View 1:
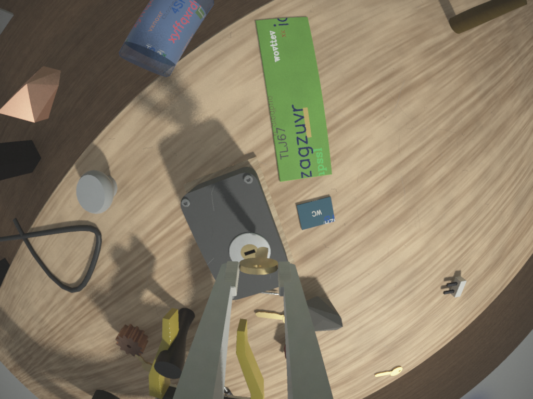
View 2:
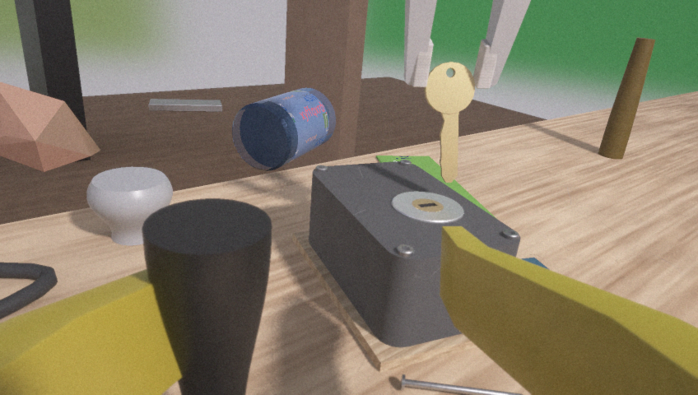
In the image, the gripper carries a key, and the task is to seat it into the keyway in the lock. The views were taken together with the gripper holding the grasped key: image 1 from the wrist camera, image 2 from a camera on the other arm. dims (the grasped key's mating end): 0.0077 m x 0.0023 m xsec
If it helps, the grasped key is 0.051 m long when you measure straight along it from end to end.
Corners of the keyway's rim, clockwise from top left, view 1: (243, 252), (254, 248), (255, 252), (245, 255)
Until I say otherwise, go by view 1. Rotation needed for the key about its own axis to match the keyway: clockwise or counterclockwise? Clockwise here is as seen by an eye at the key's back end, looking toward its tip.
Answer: Counterclockwise
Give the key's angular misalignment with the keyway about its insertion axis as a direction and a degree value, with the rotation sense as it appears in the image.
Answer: clockwise 20 deg
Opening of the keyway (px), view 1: (249, 252)
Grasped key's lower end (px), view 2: (448, 182)
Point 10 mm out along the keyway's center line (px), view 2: (431, 183)
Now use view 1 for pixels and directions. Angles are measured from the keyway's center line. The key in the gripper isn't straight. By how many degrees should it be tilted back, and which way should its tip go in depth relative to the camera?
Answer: 12°, tip toward the camera
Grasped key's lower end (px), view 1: (263, 248)
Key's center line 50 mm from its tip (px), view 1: (257, 271)
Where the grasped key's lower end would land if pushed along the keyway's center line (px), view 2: (445, 199)
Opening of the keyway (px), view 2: (427, 205)
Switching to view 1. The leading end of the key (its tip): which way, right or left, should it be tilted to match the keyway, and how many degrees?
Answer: Left, 5°
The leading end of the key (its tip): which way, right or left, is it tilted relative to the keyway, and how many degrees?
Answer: Right, 5°
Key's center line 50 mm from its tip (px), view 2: (449, 64)
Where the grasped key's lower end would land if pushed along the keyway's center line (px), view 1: (262, 243)
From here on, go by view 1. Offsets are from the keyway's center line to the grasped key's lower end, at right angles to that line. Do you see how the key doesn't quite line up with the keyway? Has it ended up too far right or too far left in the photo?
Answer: It's ended up too far right.
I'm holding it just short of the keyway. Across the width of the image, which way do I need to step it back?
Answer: To the left.
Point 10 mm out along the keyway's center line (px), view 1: (249, 258)
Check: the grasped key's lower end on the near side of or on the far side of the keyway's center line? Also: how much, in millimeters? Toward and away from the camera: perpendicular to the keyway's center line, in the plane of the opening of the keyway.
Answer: Near side, 6.9 mm
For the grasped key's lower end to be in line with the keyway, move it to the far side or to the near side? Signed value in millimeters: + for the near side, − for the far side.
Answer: -6.9
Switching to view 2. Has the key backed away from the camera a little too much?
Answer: Yes
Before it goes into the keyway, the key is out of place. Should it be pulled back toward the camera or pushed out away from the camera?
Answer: Pulled back
